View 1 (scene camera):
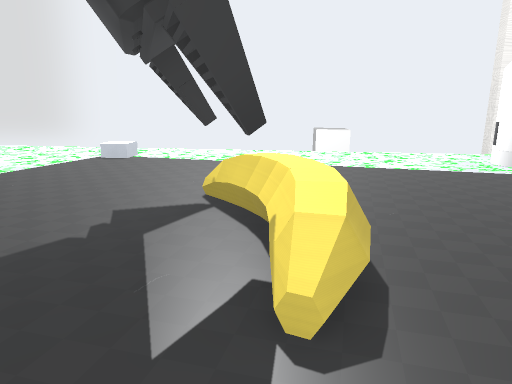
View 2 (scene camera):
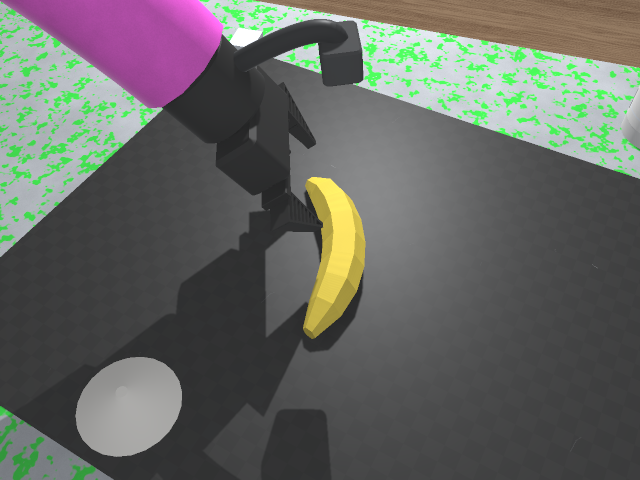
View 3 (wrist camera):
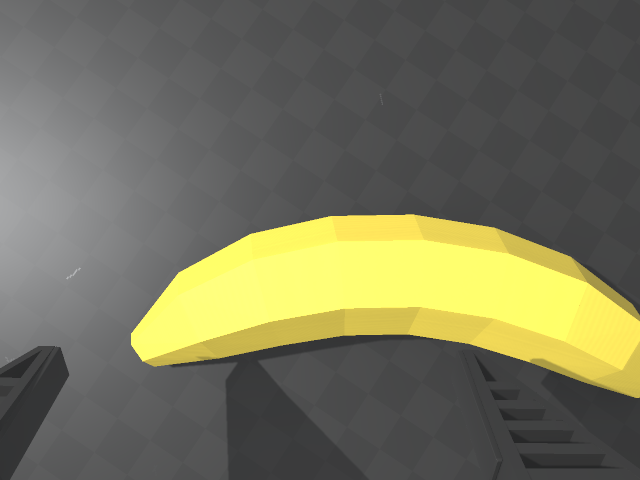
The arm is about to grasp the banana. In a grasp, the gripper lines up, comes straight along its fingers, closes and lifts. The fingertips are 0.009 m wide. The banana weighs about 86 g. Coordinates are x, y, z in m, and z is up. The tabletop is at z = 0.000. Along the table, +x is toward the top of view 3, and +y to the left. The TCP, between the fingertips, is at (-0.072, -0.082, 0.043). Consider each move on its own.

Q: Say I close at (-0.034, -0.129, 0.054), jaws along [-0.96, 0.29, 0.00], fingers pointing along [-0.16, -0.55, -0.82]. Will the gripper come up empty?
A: Yes.

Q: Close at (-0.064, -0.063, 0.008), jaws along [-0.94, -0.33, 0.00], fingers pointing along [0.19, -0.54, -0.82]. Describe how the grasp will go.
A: It's held firmly, and lifts cleanly.

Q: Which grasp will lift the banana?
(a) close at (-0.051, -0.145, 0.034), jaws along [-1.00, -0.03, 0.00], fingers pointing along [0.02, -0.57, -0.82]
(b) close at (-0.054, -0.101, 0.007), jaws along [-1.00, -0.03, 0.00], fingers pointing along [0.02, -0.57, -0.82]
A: (b)

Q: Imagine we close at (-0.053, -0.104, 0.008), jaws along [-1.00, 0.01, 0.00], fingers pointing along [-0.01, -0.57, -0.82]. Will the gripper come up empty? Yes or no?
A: No

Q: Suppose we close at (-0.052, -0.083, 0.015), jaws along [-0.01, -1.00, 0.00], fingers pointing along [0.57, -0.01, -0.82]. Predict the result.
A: A finger hits the banana on the way in.

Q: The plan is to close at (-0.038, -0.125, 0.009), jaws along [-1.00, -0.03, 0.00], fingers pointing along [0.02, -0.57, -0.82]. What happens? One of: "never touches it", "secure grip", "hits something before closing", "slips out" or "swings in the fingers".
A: secure grip
